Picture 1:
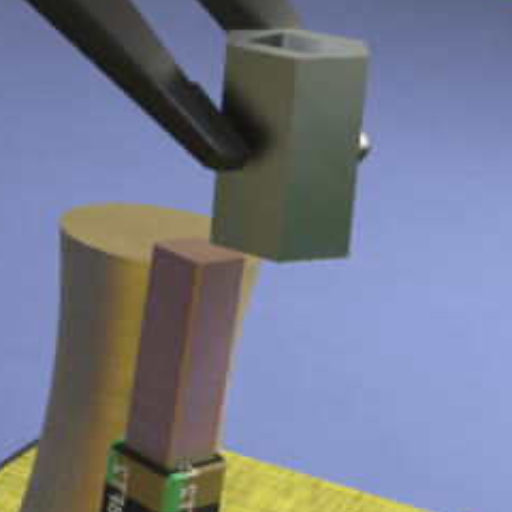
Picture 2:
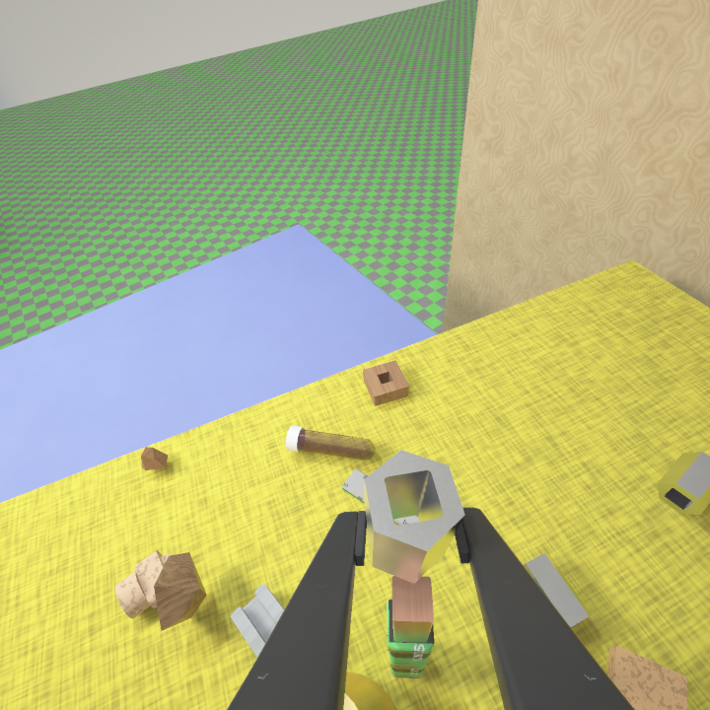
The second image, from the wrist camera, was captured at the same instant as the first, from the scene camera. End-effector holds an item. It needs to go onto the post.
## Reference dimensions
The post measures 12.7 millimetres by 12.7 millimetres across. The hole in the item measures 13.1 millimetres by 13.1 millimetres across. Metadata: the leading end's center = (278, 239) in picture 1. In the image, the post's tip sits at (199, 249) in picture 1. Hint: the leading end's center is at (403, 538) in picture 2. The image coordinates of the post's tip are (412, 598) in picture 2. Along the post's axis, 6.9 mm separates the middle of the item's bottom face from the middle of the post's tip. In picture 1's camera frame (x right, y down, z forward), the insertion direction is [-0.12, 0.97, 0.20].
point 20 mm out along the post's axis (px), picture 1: (215, 145)
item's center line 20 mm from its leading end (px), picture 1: (288, 131)
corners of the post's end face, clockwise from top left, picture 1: (151, 242), (198, 235), (248, 256), (200, 264)
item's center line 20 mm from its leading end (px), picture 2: (408, 517)
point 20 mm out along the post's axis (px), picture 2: (413, 581)
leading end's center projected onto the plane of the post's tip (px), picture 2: (403, 544)
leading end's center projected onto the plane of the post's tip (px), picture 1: (272, 276)
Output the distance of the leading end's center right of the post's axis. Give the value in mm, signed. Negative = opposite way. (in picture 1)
13.6
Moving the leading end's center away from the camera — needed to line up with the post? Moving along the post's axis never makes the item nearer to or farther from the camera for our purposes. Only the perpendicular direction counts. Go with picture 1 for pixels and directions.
yes
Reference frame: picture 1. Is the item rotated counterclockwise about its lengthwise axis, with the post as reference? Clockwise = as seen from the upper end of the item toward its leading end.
yes
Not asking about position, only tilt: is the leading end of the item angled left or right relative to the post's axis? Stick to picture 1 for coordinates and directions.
right
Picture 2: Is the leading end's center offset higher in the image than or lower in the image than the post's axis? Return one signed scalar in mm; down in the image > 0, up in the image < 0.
-16.1
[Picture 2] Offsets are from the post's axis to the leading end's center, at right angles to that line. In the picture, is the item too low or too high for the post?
It's too high in the picture.
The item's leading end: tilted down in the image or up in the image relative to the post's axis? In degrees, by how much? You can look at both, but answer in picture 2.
2 deg up
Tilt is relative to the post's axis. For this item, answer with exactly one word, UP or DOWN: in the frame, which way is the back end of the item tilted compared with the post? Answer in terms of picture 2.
DOWN
